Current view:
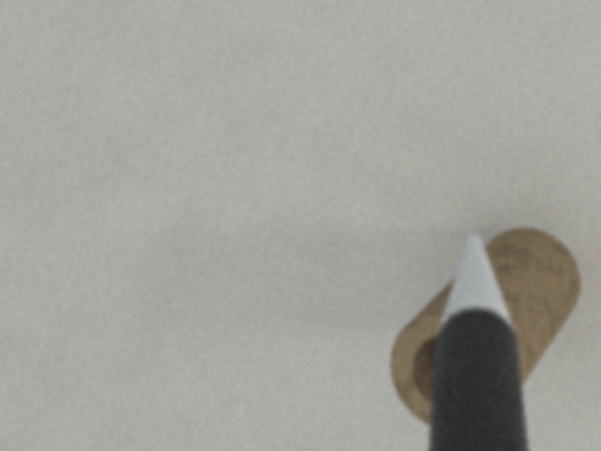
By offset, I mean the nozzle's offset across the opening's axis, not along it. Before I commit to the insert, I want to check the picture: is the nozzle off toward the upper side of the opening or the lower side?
It's off toward the upper side in the picture.

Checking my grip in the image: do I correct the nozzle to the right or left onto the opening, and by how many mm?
Left, 5 mm

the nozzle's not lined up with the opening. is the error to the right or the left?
to the right

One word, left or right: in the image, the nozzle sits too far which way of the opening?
right

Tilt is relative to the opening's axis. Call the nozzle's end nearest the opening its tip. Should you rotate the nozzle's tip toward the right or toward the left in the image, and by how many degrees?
Toward the right, 17.7°

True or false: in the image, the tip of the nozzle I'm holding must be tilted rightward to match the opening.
True

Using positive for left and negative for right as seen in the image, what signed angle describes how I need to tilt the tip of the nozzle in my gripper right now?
-17.7°
